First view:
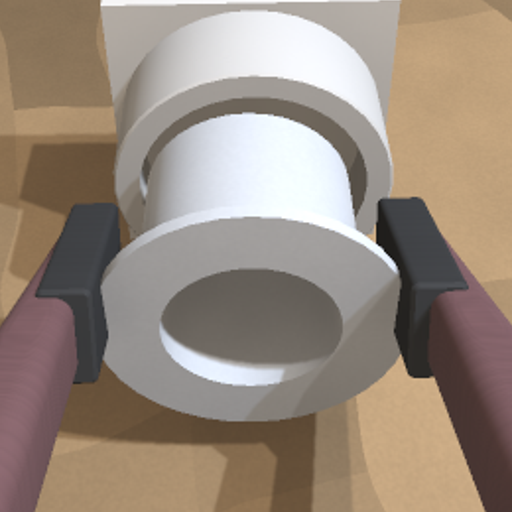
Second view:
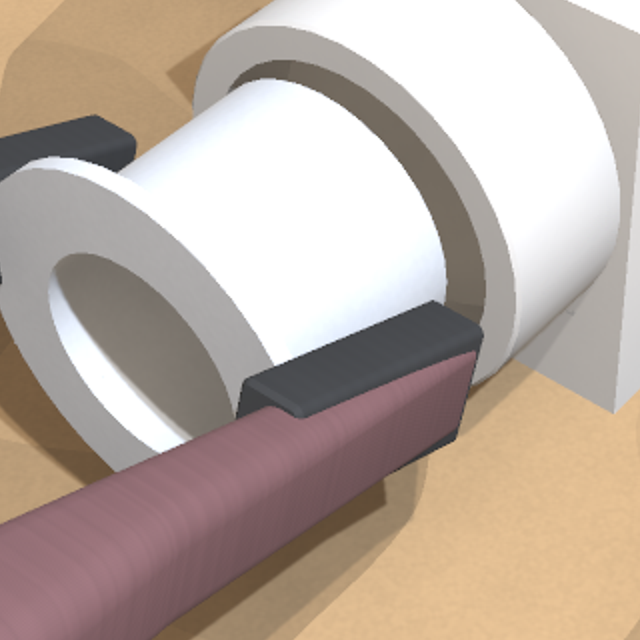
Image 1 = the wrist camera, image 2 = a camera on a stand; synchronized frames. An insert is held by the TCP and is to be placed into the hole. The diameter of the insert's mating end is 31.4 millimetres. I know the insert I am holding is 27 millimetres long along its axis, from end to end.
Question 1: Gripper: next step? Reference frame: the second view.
It's lined up and straight, so push it straight in.
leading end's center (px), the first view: (247, 193)
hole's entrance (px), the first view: (253, 188)
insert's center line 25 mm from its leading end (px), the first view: (250, 318)
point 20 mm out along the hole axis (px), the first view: (256, 283)
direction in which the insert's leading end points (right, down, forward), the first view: [0.00, -0.65, 0.76]
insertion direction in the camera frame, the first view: [0.00, -0.65, 0.76]
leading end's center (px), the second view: (326, 216)
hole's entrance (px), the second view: (347, 216)
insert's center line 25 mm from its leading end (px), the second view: (154, 350)
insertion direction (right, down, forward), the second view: [0.62, -0.57, 0.54]
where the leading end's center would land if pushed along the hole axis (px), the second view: (341, 204)
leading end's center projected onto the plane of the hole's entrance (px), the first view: (247, 183)
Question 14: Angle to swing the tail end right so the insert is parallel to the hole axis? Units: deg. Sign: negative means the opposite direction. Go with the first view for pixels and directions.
0
